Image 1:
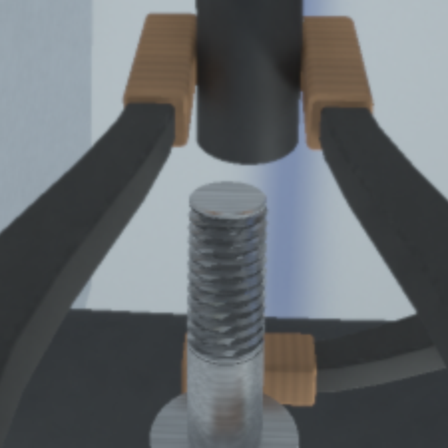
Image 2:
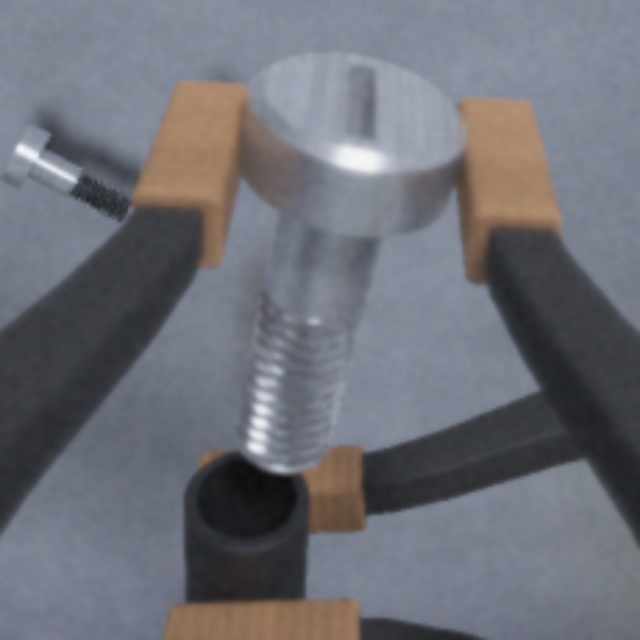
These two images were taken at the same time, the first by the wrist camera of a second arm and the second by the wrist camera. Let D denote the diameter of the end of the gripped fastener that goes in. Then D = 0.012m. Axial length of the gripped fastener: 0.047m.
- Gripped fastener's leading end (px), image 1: (228, 196)
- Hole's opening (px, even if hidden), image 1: (247, 139)
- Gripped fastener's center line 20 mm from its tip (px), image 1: (226, 322)
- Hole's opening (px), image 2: (247, 496)
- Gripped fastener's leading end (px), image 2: (281, 436)
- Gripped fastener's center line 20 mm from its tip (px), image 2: (311, 307)
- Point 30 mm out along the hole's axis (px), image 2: (249, 297)
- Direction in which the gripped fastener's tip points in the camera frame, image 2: [-0.20, 0.88, 0.42]
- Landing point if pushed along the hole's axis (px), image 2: (279, 481)
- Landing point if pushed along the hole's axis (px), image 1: (228, 152)

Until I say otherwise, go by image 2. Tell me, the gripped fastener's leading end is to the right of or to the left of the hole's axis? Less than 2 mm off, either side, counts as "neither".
Right

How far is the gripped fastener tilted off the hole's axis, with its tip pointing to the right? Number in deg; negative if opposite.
-9

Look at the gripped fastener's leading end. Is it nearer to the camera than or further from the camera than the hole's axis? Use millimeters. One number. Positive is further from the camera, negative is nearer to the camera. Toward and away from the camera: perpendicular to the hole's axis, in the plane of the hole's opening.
2.3

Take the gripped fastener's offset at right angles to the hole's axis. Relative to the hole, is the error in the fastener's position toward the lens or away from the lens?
Away from the lens

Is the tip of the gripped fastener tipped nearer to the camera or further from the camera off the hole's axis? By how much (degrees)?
1° further

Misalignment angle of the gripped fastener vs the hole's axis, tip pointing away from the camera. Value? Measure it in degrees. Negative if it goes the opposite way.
1

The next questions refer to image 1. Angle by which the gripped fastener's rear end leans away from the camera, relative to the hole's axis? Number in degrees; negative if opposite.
-9

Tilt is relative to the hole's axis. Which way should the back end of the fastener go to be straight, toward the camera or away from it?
Away from the camera, by 9°.
